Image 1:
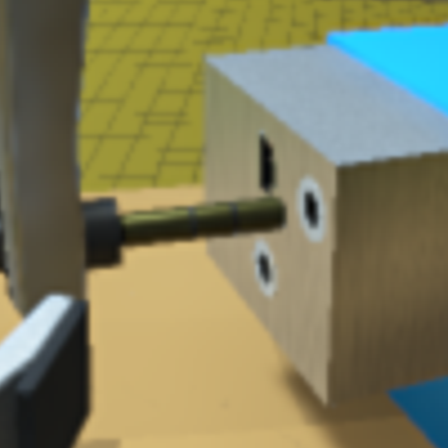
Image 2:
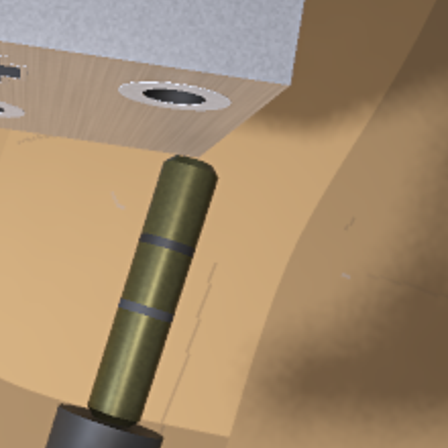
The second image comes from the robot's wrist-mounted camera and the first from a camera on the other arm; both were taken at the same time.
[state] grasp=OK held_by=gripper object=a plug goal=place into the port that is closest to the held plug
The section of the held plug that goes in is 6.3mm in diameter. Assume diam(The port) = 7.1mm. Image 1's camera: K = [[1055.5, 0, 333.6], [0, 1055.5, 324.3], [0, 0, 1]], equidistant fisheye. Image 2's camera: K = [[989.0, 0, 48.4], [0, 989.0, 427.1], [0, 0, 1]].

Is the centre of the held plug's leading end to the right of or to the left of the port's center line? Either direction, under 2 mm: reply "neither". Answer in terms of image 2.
right
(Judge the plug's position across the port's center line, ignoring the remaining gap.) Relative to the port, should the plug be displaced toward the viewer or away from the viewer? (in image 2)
Away from the viewer
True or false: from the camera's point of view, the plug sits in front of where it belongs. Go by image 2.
True
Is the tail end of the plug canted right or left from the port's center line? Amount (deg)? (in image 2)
left, 9°
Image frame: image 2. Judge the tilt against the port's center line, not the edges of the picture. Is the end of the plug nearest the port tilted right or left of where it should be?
right
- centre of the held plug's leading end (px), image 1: x=283, y=213
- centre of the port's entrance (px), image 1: x=311, y=209
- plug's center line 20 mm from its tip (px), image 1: x=174, y=225
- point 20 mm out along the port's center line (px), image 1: x=210, y=226
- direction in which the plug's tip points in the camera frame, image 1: [0.96, -0.13, 0.25]
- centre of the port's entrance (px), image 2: x=174, y=96
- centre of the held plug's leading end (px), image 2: x=193, y=161
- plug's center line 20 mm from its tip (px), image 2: x=138, y=336
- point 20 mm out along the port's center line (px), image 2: x=146, y=278
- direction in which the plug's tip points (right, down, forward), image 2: [0.29, -0.95, -0.13]
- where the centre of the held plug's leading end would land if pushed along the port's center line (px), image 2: x=203, y=97
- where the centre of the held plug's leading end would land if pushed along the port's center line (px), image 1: x=318, y=207
